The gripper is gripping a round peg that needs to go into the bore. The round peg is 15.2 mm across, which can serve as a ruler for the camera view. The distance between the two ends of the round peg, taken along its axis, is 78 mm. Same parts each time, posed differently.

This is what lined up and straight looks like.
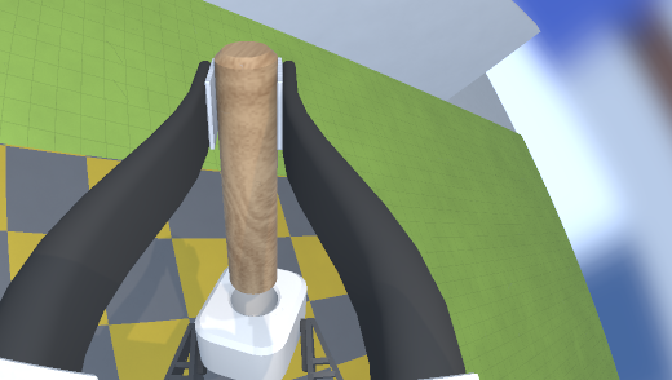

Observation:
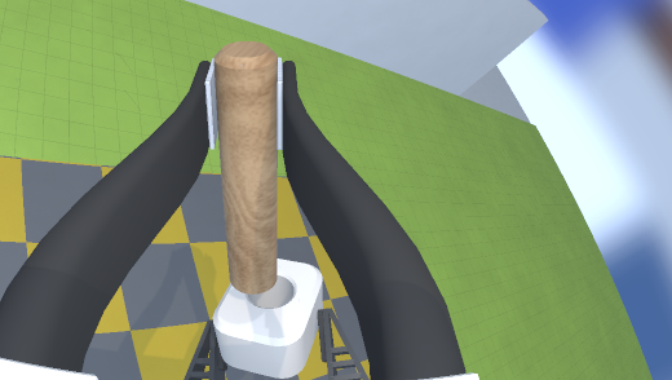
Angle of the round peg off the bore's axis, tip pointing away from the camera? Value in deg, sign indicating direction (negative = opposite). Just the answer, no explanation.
1
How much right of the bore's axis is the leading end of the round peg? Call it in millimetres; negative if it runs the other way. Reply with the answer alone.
-5.2
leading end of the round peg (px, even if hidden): (253,280)
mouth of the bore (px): (270,289)

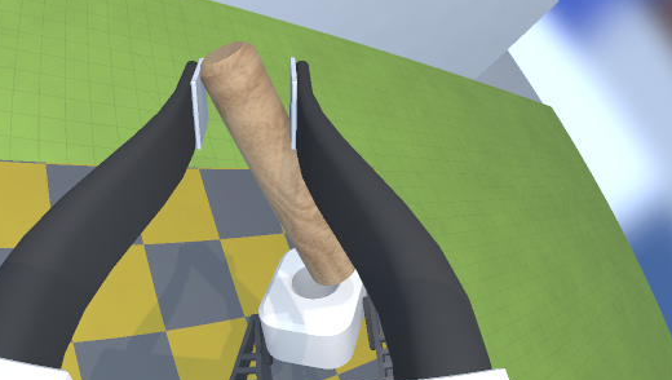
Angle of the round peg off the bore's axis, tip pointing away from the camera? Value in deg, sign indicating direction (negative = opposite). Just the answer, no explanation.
-1
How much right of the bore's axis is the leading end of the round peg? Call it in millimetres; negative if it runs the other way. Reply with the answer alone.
7.0
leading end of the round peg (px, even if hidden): (336,270)
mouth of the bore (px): (315,279)

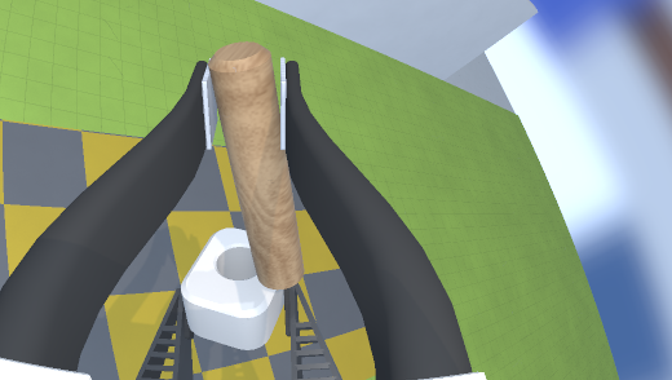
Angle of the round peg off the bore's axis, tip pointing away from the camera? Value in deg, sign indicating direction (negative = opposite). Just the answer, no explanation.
-1
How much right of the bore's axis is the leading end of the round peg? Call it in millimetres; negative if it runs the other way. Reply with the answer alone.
13.8
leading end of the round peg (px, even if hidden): (281,275)
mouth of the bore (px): (239,261)

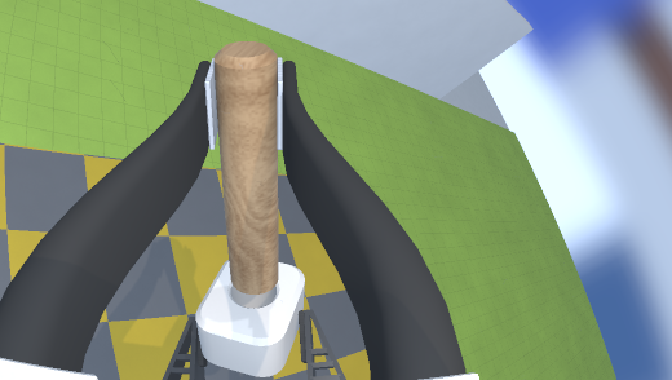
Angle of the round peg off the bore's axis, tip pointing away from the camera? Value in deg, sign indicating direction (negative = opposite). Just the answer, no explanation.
0
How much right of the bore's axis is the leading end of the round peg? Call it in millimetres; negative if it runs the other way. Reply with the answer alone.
0.5
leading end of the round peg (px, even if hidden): (254,281)
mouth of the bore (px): (253,288)

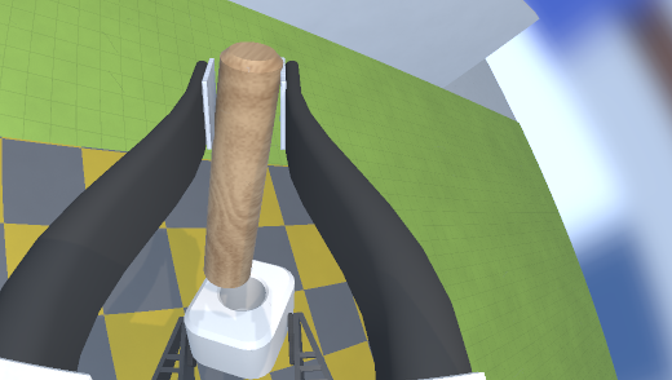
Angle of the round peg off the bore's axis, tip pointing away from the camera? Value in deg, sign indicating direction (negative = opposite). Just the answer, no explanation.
1
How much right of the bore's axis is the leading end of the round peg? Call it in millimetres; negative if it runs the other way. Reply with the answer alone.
-4.7
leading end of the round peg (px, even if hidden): (226,274)
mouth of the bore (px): (242,291)

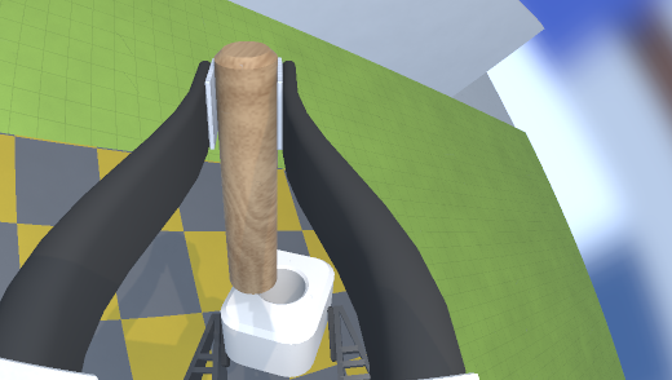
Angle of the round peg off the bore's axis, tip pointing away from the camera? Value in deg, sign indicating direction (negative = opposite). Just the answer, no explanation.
0
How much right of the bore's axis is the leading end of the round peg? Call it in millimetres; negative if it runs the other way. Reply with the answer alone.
-8.9
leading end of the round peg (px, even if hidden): (253,280)
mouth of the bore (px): (281,283)

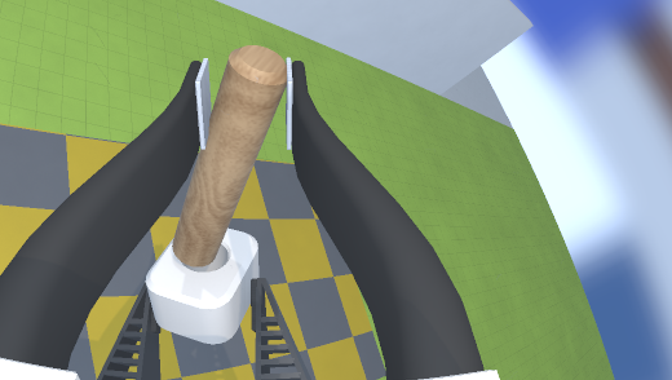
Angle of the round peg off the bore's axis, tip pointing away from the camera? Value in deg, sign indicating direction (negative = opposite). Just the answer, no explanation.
13
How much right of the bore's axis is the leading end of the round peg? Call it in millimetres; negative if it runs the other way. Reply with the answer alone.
-3.8
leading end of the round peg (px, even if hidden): (193,251)
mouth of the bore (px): (205,253)
